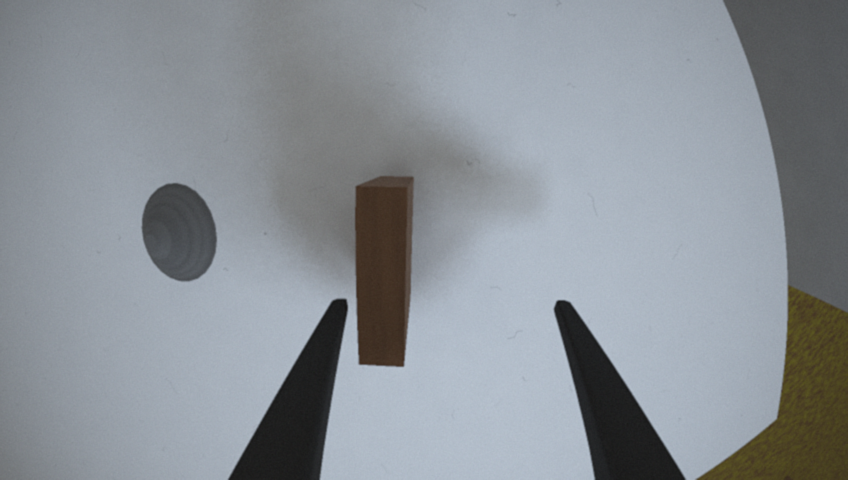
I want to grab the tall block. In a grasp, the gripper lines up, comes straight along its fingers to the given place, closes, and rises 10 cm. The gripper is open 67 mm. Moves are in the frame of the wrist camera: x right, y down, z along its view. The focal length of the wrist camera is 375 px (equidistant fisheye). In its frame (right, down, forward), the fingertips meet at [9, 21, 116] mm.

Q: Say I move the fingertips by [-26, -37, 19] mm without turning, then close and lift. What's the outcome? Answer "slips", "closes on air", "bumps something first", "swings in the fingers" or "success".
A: success
